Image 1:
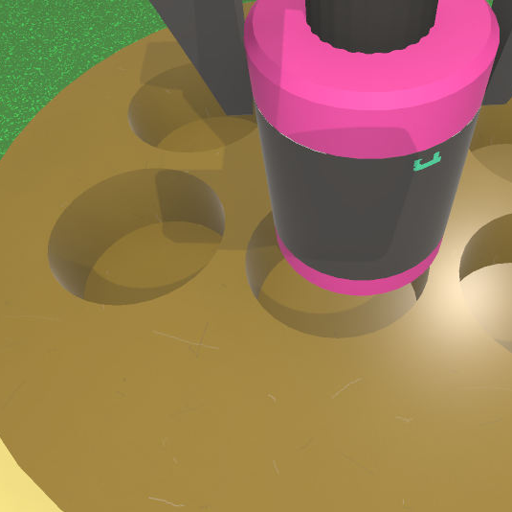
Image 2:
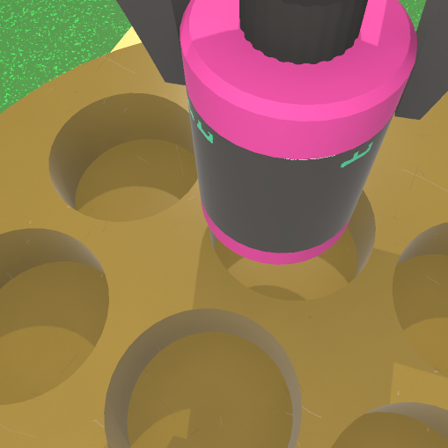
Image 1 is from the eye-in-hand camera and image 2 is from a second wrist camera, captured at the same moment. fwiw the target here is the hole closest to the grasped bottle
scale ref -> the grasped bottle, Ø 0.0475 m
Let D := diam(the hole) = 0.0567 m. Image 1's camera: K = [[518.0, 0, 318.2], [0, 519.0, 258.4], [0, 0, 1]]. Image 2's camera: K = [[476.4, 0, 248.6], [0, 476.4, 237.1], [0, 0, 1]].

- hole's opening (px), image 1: (336, 255)
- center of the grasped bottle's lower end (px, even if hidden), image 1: (358, 227)
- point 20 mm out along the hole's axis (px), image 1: (336, 212)
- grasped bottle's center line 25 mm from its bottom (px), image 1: (361, 166)
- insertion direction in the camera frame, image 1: [0.03, 0.59, 0.81]
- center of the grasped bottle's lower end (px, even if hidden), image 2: (276, 199)
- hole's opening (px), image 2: (292, 221)
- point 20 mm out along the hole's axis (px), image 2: (298, 190)
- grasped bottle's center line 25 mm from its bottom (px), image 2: (282, 149)
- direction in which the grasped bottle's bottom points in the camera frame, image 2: [-0.02, 0.47, 0.88]
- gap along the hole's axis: 0.0128 m
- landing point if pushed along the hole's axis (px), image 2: (274, 218)
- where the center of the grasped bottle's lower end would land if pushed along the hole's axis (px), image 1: (357, 253)

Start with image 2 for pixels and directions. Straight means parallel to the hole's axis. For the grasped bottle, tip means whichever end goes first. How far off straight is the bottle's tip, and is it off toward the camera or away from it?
3°, toward the camera

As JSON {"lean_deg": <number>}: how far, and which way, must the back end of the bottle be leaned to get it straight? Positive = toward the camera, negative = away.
{"lean_deg": 3}
